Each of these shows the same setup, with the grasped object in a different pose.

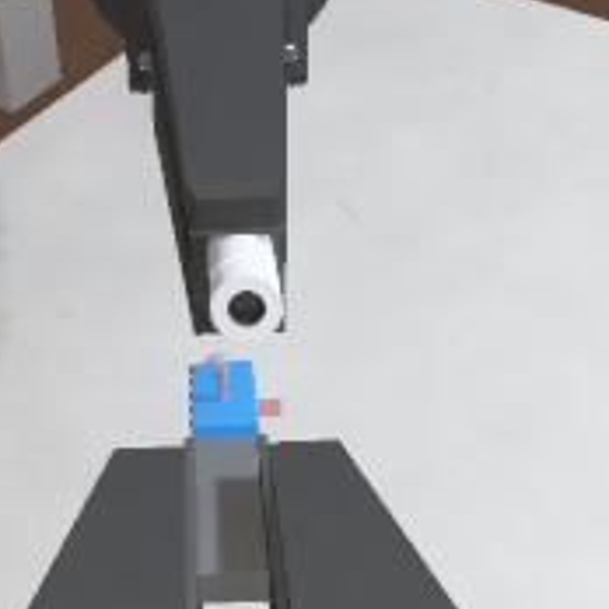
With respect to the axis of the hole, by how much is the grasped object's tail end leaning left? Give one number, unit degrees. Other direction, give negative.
0
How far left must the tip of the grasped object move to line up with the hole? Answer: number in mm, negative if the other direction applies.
-3.8
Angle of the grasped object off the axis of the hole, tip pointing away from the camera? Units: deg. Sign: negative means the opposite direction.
0
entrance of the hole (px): (246, 308)

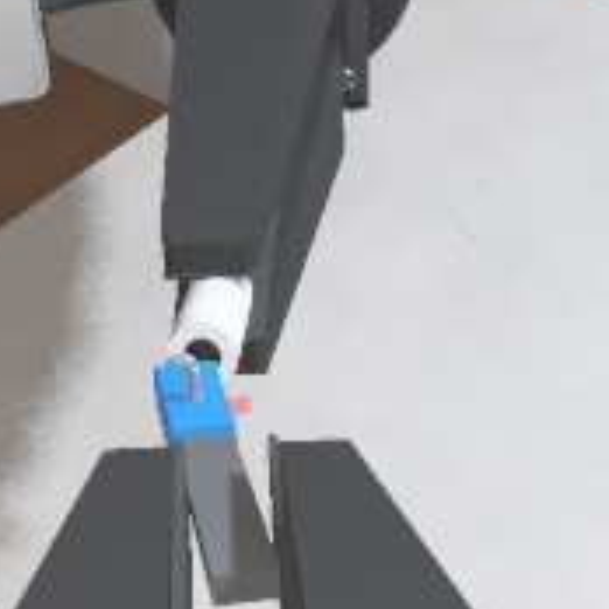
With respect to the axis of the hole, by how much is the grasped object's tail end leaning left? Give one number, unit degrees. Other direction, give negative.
-15
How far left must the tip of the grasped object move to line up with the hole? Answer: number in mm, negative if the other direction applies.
-2.2
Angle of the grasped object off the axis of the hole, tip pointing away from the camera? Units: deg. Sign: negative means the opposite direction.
5
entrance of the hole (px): (202, 356)

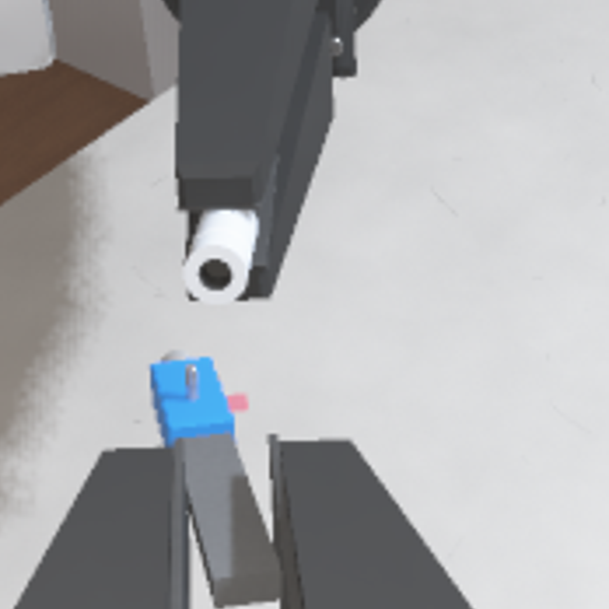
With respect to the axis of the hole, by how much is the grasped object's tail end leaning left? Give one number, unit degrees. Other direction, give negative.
-15
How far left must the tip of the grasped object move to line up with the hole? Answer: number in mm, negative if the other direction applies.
-1.7
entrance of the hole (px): (215, 275)

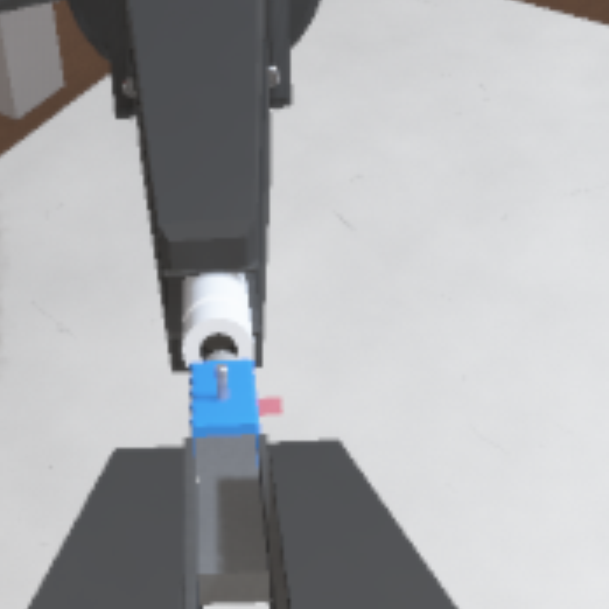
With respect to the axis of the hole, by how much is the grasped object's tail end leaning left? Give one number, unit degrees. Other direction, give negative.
0
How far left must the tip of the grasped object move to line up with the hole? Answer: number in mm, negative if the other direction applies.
0.3
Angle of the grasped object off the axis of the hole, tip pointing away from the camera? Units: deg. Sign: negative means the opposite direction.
0
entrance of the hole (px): (218, 350)

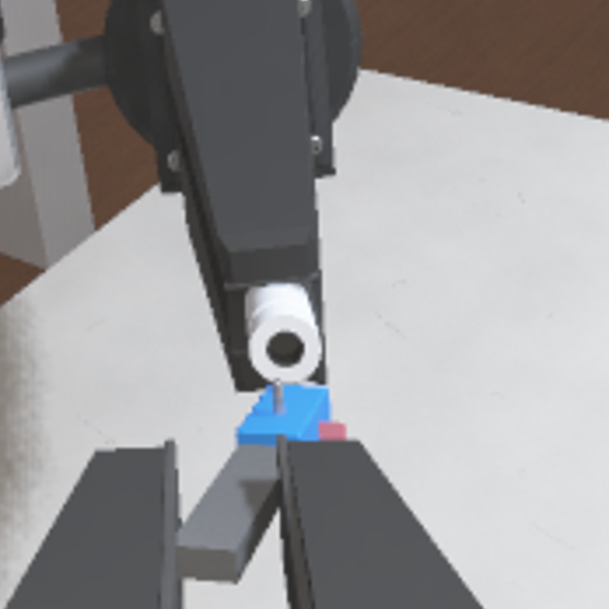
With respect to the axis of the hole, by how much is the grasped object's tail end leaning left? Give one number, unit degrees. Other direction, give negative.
16
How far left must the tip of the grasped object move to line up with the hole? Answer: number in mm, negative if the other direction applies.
1.4
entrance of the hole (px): (285, 349)

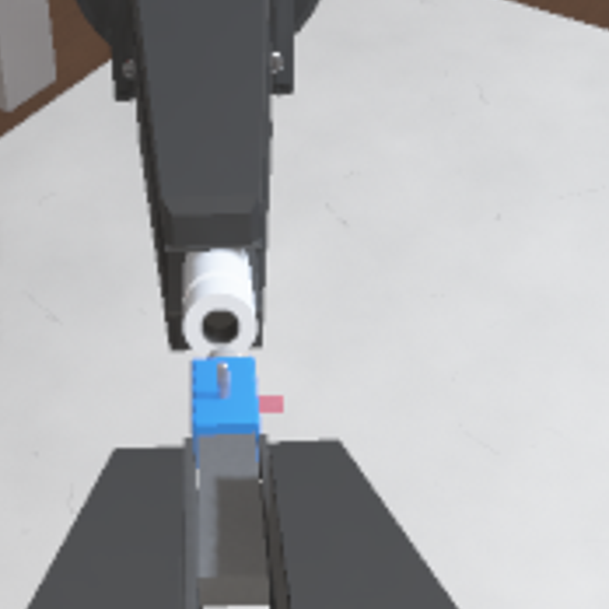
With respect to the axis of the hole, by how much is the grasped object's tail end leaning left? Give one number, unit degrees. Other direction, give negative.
0
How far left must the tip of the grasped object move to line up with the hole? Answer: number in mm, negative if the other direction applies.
0.1
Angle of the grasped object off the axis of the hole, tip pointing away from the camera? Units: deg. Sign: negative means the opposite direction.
-1
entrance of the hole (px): (220, 327)

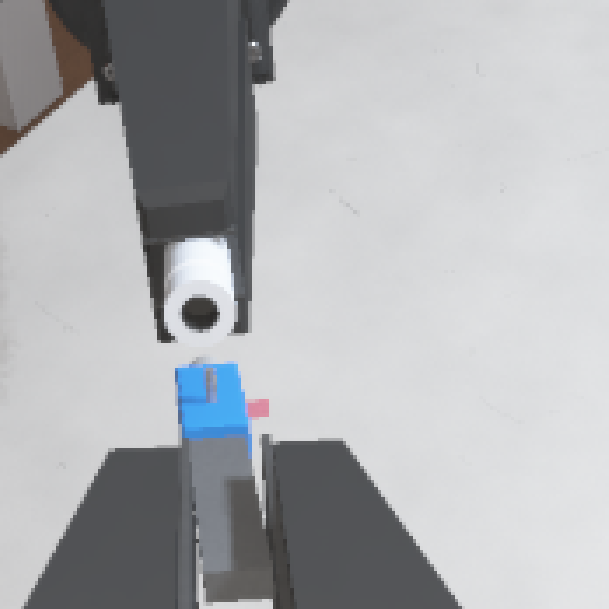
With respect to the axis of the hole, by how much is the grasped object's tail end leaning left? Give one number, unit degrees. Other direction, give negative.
-2
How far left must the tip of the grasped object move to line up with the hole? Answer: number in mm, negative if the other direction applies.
0.2
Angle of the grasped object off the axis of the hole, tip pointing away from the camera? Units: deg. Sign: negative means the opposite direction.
0
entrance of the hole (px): (200, 313)

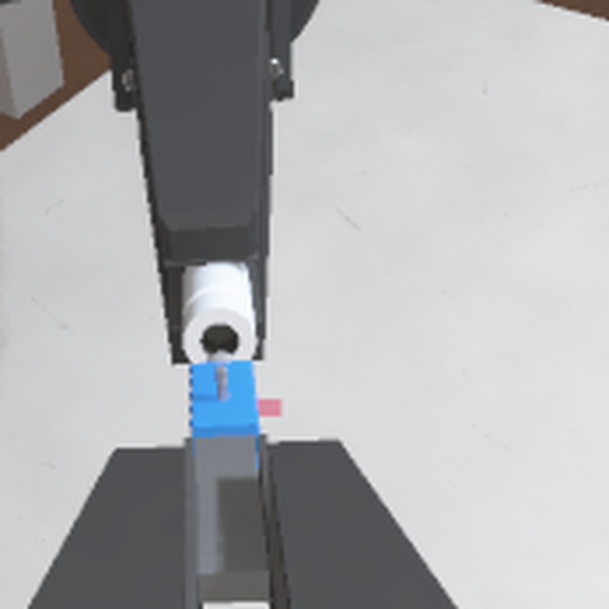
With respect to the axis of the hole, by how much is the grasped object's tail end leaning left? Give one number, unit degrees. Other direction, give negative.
0
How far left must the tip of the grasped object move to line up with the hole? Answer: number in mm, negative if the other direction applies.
0.0
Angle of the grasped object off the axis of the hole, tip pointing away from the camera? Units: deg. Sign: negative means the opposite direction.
0
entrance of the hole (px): (219, 341)
